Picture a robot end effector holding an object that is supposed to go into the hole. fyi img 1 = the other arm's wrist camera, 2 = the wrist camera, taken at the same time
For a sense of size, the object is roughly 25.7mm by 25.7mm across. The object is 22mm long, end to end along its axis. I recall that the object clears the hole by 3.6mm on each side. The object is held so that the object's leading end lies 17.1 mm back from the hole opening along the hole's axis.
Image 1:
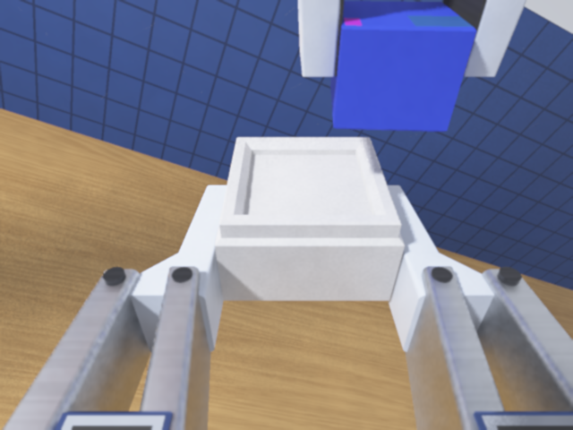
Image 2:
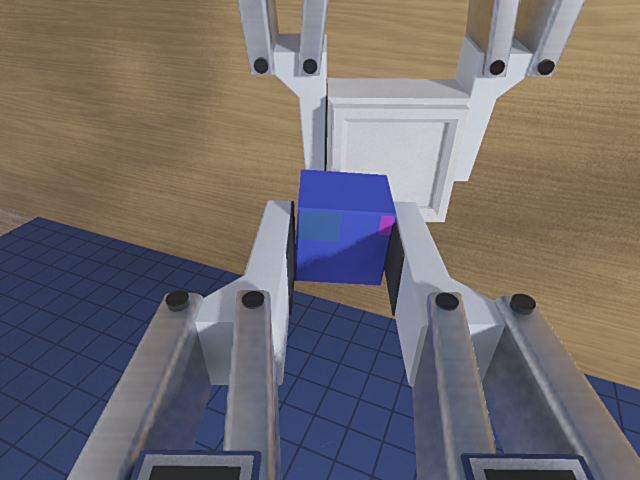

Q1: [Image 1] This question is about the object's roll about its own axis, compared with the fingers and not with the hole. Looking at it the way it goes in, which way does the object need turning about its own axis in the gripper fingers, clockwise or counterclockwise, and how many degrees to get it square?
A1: 3.7° counterclockwise
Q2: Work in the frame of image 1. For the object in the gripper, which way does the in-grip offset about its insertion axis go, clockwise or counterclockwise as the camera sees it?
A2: clockwise
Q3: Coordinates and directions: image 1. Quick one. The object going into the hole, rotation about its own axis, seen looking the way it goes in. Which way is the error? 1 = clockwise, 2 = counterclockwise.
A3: 1
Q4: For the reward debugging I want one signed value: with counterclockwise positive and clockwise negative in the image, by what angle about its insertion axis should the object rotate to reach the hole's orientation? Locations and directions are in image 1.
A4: 3.7°
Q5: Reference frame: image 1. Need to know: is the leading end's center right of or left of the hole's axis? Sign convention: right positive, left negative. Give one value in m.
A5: 0.0180
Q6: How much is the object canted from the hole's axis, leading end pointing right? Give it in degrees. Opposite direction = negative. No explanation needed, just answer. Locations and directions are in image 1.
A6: 0.0
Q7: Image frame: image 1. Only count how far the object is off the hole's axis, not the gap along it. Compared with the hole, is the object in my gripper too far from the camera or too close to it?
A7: It's too far from the camera.
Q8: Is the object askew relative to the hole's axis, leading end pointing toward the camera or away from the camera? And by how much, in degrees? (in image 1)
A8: 0.0 degrees
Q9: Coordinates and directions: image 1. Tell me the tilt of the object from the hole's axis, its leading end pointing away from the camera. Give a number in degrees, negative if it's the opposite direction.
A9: 0.0
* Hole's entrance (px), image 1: (306, 173)
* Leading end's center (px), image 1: (381, 108)
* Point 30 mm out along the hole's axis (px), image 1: (311, 61)
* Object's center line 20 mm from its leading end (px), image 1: (396, 22)
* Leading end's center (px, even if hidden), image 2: (339, 207)
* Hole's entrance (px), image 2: (393, 170)
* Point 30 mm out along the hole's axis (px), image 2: (407, 220)
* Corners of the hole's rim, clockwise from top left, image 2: (348, 124), (451, 124), (433, 211), (343, 210)
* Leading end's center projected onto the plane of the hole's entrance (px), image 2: (338, 180)
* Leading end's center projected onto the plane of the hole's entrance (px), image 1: (372, 165)
